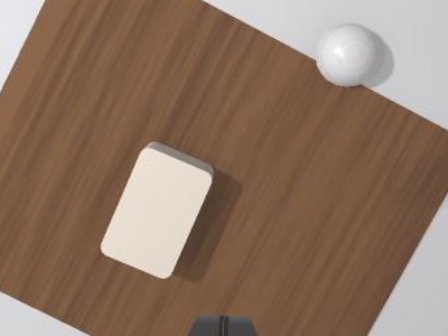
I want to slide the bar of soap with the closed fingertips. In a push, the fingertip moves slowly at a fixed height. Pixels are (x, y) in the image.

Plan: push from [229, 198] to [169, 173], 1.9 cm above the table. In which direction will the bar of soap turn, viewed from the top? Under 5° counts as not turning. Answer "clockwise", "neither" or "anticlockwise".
anticlockwise
